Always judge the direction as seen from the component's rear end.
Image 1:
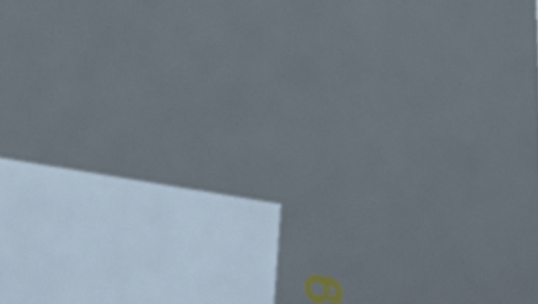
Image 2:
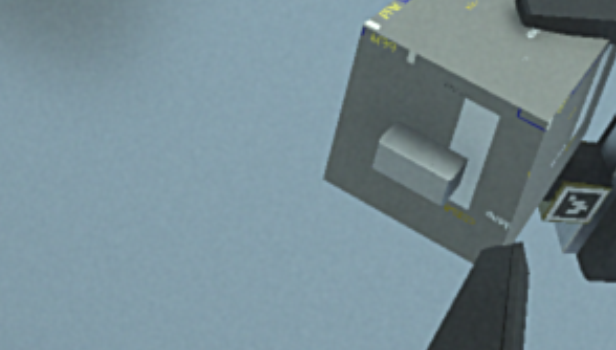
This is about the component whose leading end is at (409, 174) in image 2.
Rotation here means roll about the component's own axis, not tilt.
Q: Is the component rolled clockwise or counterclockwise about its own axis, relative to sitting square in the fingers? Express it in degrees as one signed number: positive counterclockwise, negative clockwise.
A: -9
